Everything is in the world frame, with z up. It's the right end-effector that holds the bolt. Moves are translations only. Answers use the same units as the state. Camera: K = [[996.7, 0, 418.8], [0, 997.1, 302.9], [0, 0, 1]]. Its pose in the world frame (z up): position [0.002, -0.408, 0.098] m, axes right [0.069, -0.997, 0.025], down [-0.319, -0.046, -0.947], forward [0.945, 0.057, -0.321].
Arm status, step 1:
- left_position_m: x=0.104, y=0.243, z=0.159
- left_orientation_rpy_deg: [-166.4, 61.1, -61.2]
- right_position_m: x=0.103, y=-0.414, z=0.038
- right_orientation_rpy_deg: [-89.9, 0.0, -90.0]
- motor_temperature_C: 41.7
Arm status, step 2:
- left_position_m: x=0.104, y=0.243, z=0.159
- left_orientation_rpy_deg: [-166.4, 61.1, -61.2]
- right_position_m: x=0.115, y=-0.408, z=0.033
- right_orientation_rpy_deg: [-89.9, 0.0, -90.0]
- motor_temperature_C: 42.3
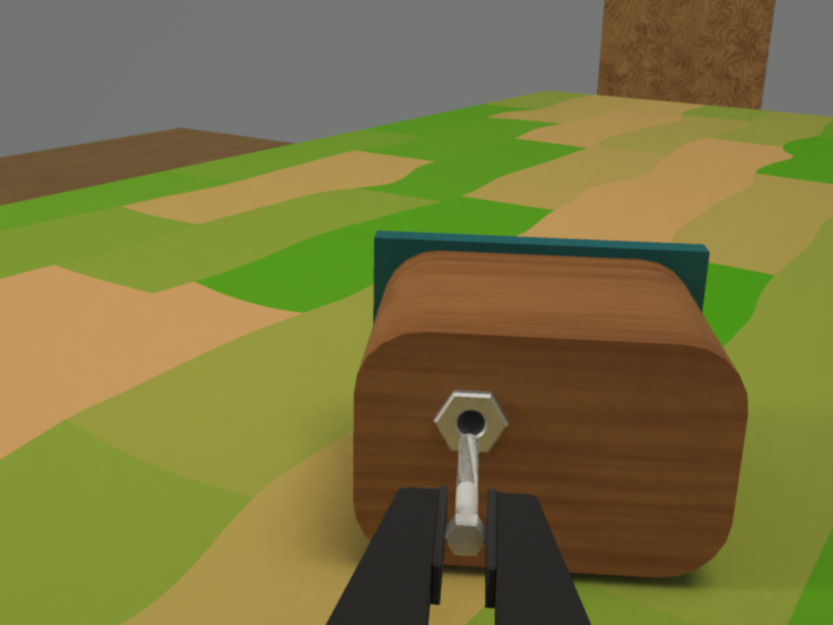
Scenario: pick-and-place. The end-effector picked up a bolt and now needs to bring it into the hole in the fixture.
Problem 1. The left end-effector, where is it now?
x=0.104, y=0.243, z=0.159
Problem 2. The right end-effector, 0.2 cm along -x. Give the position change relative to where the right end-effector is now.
x=-0.002, y=0.000, z=0.000
